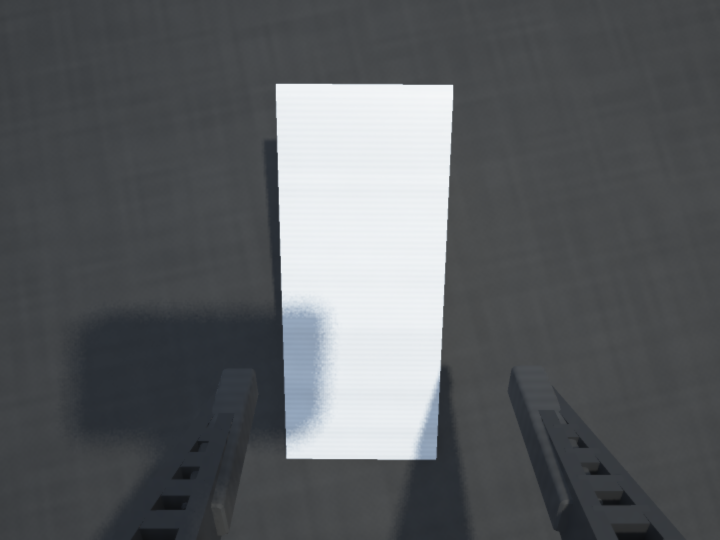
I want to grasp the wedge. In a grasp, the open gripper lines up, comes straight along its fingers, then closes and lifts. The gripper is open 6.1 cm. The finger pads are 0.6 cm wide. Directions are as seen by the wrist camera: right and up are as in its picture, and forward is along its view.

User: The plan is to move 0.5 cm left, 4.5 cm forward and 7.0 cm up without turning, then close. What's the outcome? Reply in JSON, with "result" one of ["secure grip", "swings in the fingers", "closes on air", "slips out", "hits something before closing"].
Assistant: {"result": "secure grip"}
